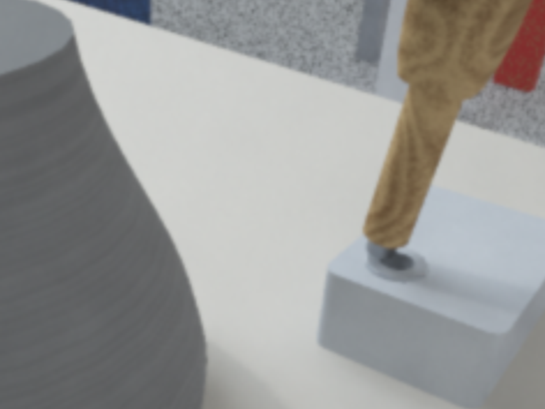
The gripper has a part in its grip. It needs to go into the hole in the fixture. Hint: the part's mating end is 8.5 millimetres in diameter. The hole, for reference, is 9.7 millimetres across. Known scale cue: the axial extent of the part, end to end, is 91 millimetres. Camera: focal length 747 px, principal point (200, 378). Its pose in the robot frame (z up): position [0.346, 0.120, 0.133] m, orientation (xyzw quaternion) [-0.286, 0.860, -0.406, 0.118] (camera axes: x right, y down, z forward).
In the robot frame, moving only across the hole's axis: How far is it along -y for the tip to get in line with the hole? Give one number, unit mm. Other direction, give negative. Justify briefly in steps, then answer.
Move right ≈ 5.1 mm, along [-0.95, -0.33, 0.00]
Move to the far side ≈ -0.2 mm, along [0.33, -0.95, 0.00]
y: 5.1 × -0.33 + -0.2 × -0.95 = -1.5 mm
Answer: 1.5

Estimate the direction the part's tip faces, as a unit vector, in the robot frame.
[0.13, -0.03, -0.99]

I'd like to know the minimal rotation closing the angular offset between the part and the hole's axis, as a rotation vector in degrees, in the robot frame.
[2, 8, 0]

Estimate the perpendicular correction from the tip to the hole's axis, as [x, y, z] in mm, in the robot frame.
[-4.9, -1.5, 0.0]

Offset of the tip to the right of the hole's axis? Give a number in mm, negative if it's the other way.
-5.1

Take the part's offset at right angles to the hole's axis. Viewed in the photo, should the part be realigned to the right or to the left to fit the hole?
Right

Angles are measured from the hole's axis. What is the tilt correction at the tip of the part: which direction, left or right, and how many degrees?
Right, 7°

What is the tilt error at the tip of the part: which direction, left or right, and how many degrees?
Left, 7°

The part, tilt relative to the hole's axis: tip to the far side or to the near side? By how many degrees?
far side, 4°

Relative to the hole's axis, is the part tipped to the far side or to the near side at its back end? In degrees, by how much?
near side, 4°
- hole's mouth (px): (397, 260)
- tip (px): (380, 250)
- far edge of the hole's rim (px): (398, 252)
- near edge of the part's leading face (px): (378, 258)
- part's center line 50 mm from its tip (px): (442, 73)
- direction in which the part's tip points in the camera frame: [-0.12, 0.69, 0.72]
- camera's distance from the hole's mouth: 21.7 cm
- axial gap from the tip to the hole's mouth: 2.1 mm
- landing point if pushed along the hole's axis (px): (378, 257)
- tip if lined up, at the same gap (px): (398, 254)
